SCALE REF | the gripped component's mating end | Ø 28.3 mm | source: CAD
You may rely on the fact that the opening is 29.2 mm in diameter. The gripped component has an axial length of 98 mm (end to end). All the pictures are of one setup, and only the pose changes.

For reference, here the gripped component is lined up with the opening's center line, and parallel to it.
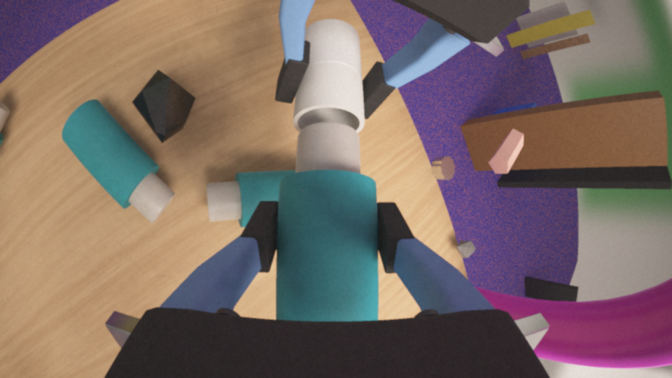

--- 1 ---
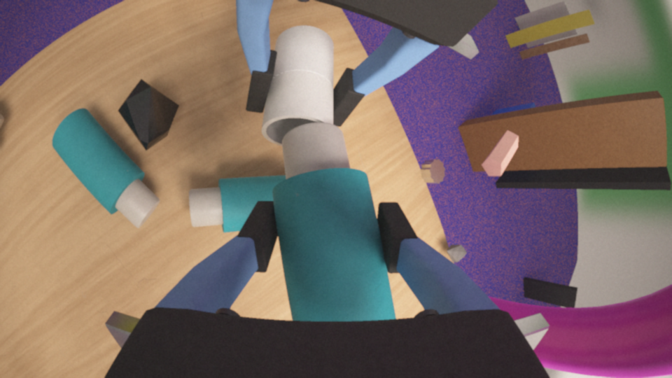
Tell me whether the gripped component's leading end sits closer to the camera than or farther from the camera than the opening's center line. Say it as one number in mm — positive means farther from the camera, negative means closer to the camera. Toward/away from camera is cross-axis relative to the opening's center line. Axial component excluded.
-1.6

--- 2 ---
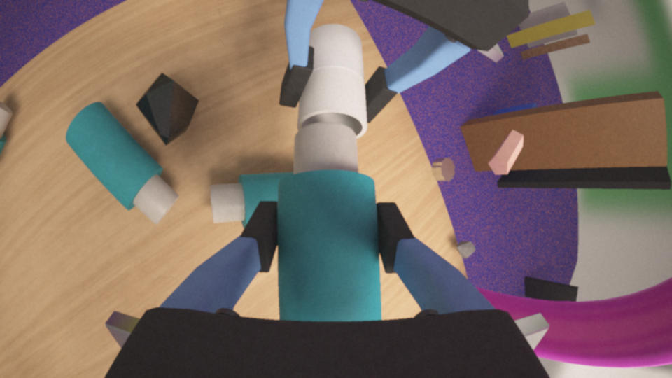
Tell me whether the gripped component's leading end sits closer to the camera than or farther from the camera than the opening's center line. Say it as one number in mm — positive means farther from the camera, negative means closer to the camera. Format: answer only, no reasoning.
-3.3
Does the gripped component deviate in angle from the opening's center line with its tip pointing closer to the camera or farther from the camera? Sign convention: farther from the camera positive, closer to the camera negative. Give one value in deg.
-0.1

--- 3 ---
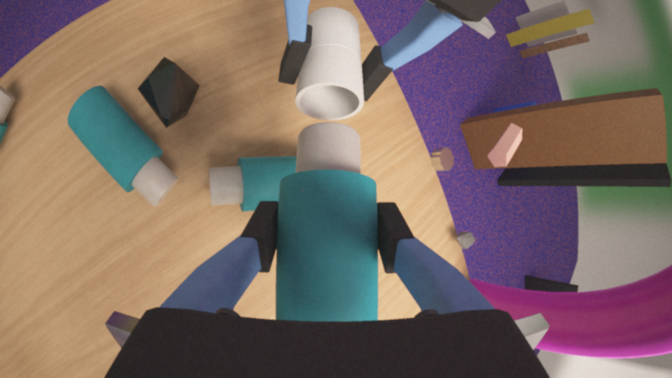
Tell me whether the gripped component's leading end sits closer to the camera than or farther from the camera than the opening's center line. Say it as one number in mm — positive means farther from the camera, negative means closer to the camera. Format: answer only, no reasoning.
-0.1
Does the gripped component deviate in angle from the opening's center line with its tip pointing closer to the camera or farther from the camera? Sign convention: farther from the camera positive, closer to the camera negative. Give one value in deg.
0.1

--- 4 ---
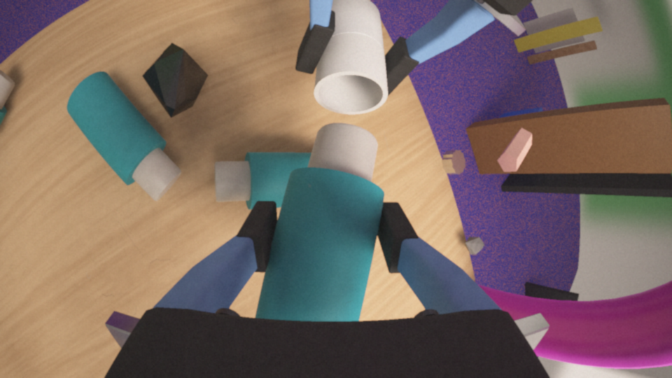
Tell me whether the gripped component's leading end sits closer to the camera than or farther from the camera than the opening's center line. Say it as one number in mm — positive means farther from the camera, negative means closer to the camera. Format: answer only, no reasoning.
10.0
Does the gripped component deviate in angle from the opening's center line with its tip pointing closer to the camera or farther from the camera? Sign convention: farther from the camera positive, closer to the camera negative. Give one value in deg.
0.5

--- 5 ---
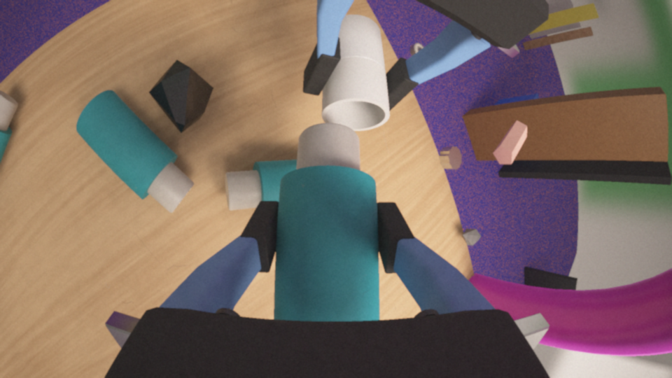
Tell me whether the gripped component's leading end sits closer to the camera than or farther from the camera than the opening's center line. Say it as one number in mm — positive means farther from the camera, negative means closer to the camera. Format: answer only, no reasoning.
-1.4
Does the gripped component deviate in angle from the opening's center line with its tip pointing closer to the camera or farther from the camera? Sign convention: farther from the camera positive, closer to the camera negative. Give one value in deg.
7.3

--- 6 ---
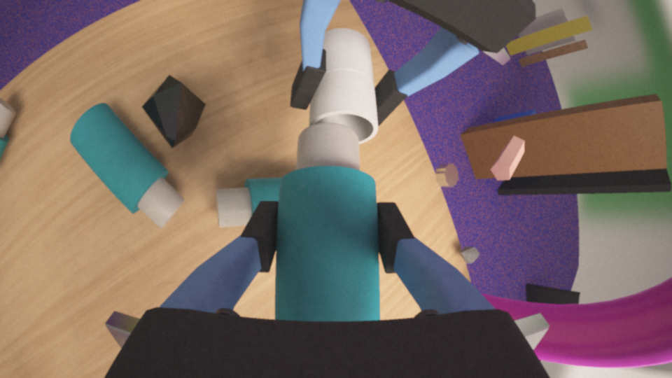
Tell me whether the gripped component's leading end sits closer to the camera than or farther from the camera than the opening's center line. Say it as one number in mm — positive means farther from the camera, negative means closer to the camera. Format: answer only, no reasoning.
-1.4
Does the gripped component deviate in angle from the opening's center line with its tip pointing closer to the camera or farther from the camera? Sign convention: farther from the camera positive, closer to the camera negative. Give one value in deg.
2.1

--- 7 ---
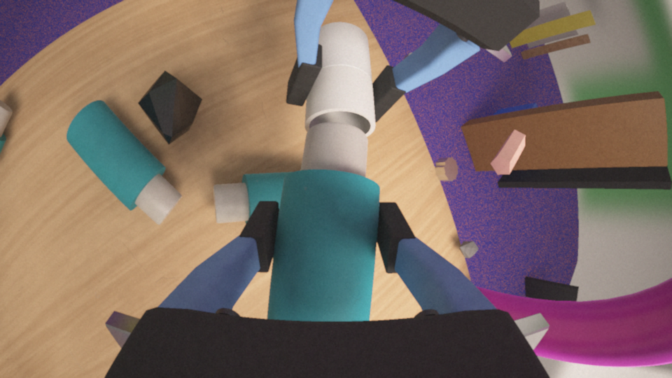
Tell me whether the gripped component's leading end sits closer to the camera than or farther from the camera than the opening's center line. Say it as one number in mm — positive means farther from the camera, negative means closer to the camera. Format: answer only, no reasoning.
-1.7
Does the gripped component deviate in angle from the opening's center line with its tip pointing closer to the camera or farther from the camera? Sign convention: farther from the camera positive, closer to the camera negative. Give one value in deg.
0.0
